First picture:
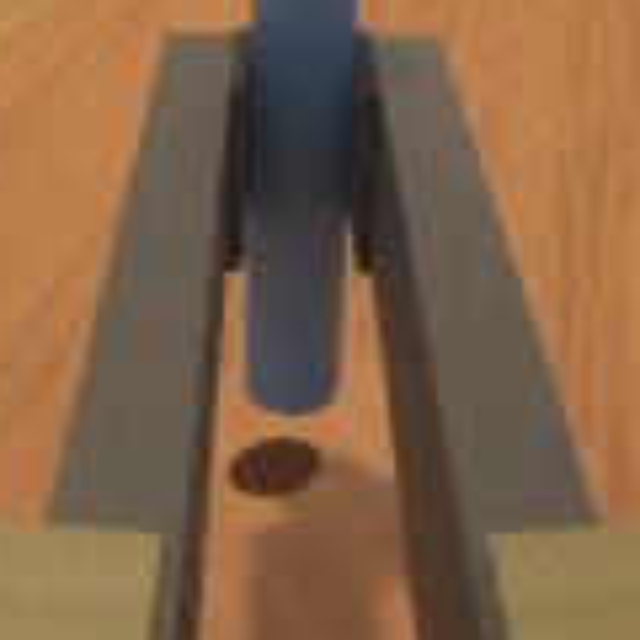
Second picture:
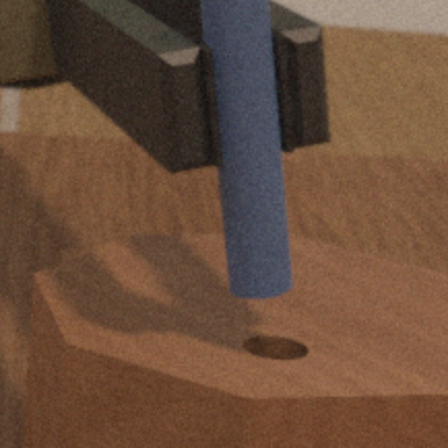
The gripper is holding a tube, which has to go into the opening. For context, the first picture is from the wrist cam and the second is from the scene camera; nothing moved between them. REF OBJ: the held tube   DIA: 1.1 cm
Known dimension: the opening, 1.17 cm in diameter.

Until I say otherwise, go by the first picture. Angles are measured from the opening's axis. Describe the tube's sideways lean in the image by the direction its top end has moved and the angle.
Right, 11°
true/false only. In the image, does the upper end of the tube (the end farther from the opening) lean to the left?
false
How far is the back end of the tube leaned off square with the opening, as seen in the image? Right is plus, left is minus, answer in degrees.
11°
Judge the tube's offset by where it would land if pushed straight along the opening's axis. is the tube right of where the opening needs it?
yes
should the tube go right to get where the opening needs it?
no
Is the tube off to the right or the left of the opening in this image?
The right
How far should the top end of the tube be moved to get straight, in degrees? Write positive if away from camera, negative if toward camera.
+2°
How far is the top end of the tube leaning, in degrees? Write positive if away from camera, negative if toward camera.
-2°
